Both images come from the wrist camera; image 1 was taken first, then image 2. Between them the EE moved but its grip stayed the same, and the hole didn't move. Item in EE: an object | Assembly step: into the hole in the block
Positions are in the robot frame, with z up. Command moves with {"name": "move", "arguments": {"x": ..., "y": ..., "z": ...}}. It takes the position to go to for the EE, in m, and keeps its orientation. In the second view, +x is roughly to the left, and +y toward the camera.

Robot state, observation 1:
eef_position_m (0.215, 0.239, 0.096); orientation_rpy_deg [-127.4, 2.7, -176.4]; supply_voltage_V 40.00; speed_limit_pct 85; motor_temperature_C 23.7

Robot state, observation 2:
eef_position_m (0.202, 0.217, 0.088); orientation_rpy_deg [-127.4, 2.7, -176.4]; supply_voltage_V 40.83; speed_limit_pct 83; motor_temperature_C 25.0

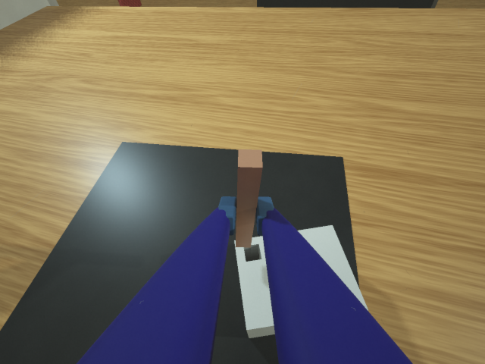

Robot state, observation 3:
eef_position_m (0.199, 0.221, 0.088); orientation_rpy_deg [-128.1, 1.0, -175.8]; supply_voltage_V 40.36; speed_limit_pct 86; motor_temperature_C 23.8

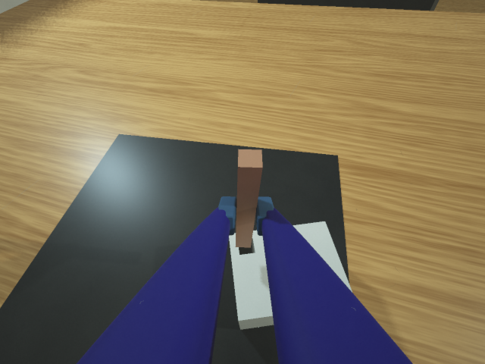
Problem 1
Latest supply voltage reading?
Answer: 40.36 V

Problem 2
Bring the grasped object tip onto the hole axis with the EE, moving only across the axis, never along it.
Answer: {"name": "move", "arguments": {"x": 0.198, "y": 0.219, "z": 0.088}}

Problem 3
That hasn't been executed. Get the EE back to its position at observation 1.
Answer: {"name": "move", "arguments": {"x": 0.215, "y": 0.239, "z": 0.096}}

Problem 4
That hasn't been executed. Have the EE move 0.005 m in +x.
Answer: {"name": "move", "arguments": {"x": 0.204, "y": 0.221, "z": 0.088}}
